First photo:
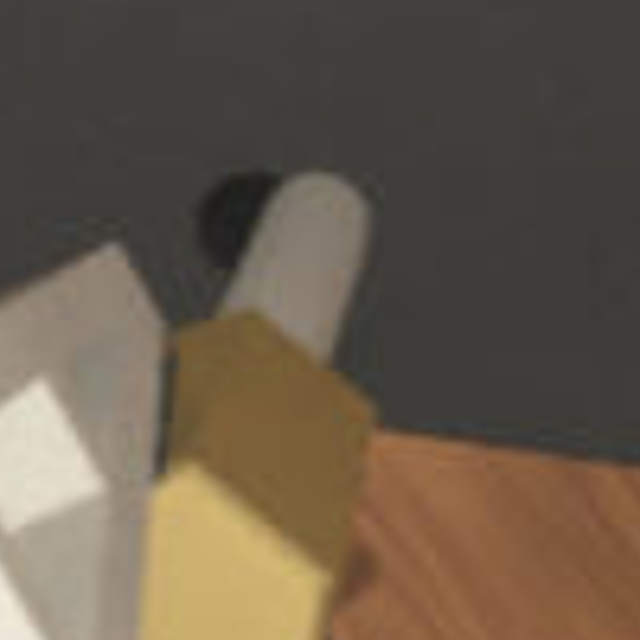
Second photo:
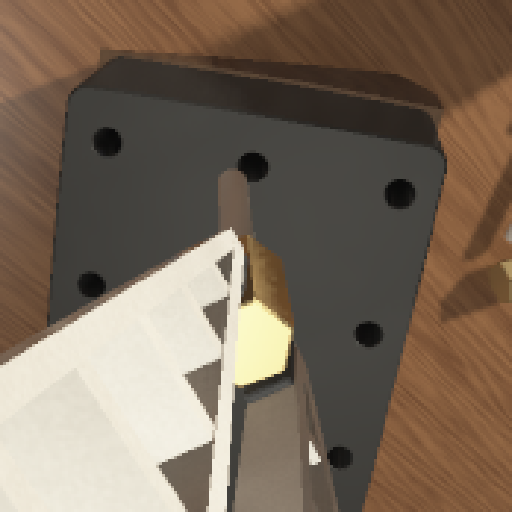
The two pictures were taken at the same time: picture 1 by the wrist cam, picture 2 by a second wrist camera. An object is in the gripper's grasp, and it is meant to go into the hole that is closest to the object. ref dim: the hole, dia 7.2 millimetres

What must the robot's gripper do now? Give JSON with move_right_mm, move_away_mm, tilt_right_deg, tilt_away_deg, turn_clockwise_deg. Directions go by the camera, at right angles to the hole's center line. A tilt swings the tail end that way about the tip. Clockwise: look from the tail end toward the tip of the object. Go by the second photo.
{"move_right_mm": 3.4, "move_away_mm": -3.2, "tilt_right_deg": -8, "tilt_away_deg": 0, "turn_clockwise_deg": 0}
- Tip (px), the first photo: (316, 225)
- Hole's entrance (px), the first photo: (250, 226)
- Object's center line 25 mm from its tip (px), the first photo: (277, 327)
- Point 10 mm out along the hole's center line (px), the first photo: (254, 271)
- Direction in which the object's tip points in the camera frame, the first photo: [0.08, -0.33, 0.94]
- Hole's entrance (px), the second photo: (252, 167)
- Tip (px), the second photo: (232, 183)
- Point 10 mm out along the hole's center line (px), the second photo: (248, 179)
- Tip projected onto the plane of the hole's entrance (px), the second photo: (235, 174)
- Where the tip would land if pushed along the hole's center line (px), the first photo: (312, 197)

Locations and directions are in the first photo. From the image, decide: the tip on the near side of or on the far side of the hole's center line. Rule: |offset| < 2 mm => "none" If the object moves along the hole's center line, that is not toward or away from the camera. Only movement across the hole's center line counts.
none

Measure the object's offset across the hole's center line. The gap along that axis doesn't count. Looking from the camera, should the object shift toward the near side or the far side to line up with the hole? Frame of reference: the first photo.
Far side
